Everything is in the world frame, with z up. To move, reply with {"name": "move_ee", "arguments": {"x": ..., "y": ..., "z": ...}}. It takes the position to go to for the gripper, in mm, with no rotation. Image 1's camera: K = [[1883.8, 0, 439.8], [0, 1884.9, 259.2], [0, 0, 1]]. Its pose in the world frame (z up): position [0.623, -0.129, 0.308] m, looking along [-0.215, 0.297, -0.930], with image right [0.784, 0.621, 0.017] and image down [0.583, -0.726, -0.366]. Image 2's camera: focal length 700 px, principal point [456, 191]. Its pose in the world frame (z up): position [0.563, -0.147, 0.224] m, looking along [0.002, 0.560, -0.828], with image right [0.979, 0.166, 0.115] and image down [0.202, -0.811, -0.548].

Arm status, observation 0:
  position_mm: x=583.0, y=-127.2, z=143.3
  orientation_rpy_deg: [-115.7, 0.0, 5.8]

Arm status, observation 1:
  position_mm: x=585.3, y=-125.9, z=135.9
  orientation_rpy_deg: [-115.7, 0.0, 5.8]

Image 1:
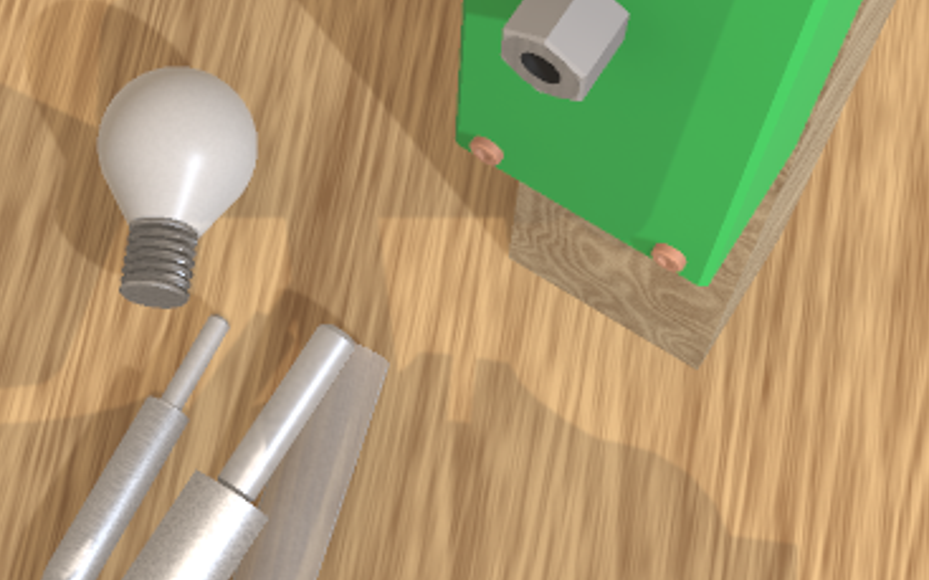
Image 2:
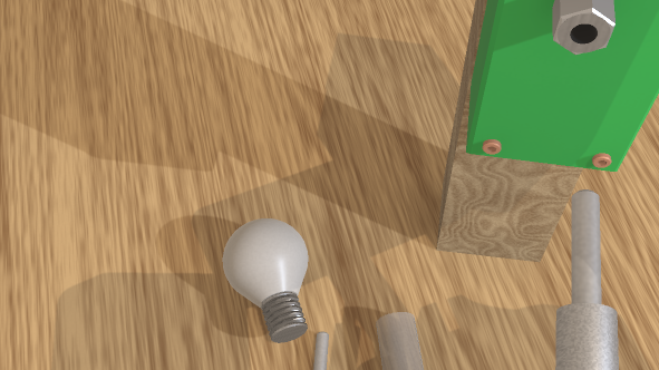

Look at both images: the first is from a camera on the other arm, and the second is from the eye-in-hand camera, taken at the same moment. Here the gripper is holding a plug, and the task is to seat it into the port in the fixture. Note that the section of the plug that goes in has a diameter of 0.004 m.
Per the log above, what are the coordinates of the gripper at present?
x=585.3, y=-125.9, z=135.9

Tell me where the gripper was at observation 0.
x=583.0, y=-127.2, z=143.3

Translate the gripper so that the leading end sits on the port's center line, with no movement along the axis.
{"name": "move_ee", "arguments": {"x": 586.4, "y": -125.8, "z": 135.3}}
